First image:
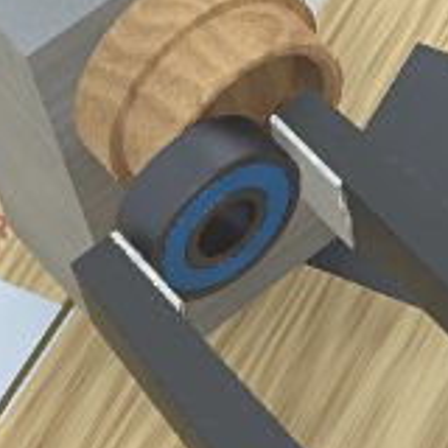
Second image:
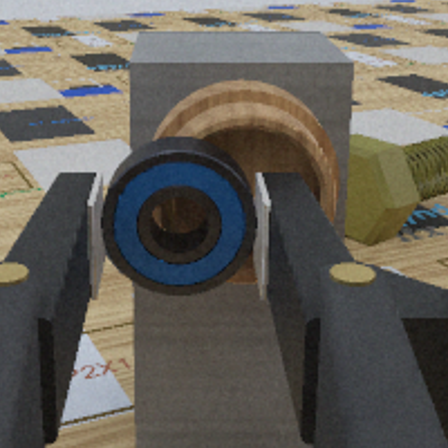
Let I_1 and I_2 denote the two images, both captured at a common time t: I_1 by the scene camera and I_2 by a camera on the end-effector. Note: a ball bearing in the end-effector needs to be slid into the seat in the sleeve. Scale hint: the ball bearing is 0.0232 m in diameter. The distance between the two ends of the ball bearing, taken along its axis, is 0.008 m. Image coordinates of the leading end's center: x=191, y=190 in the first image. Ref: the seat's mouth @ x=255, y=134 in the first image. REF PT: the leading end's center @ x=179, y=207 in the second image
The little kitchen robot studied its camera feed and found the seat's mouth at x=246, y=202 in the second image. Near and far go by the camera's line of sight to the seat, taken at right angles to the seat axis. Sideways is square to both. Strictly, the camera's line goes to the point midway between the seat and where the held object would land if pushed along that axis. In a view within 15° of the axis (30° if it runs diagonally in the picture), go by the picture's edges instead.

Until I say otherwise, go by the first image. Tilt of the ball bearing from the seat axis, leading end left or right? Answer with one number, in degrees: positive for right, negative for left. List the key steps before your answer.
Leading end at x=191, y=190
10 mm back along its center line: x=238, y=240
If it were straight, that would be at x=238, y=240
The difference has a component of 0.0 px left
At about 8.39 px/mm, that's 0.0 / 8.39 = 0.0 mm
Its rear end leans asin(0.0 / 10) = 0° that way
Final answer: 0
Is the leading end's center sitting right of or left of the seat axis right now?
left
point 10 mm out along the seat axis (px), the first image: x=303, y=183
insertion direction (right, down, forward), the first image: [-0.67, -0.50, 0.55]
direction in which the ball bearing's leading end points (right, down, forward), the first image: [-0.67, -0.50, 0.55]
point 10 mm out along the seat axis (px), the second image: x=252, y=226
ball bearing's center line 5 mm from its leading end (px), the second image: x=179, y=219
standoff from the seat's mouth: 0.6 mm
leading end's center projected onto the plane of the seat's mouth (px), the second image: x=179, y=205
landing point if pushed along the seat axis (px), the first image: x=188, y=187
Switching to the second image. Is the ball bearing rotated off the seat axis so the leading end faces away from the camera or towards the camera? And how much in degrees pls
0°
